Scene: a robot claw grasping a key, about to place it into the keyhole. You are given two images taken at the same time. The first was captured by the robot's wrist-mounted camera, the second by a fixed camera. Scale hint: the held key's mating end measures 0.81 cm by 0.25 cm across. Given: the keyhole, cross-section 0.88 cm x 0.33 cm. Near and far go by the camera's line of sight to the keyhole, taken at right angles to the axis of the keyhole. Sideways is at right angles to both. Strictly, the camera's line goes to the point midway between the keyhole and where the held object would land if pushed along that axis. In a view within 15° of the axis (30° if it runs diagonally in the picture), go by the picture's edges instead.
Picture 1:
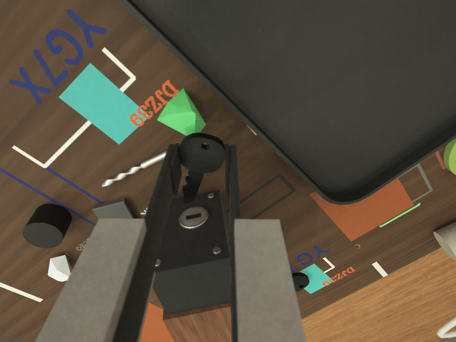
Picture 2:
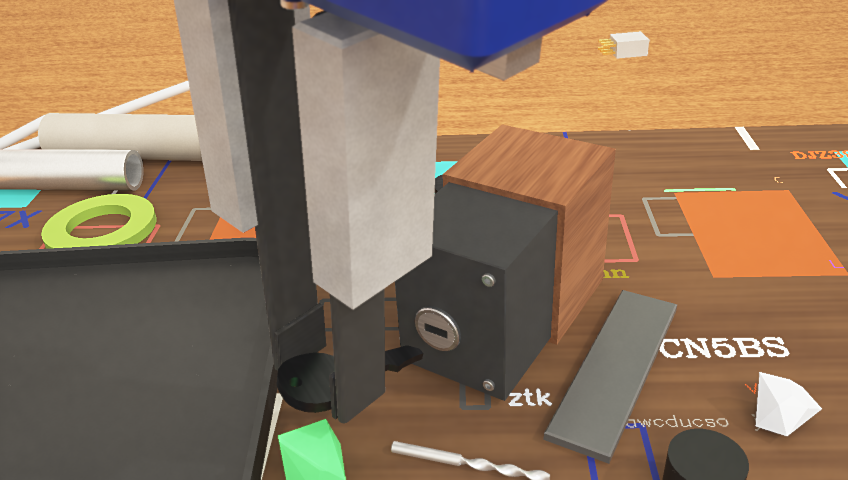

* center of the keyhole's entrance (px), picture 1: [193, 216]
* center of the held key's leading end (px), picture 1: [185, 201]
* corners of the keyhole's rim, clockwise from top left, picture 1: [185, 216], [200, 212], [201, 216], [185, 220]
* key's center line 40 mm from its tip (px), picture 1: [204, 148]
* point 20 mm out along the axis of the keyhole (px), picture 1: [184, 189]
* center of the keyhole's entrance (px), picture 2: [435, 330]
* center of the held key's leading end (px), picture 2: [420, 353]
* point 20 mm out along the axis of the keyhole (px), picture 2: [402, 367]
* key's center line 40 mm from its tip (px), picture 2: [304, 384]
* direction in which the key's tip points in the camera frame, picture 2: [0.85, -0.14, 0.51]
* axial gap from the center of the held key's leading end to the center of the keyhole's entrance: 11.8 mm
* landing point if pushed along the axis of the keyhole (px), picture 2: [440, 332]
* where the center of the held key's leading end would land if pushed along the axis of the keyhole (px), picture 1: [190, 216]
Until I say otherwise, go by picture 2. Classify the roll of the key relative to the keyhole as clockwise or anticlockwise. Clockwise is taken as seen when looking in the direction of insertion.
clockwise
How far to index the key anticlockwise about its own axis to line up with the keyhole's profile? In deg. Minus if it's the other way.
6
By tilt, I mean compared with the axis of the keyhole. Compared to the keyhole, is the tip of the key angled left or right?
Right.
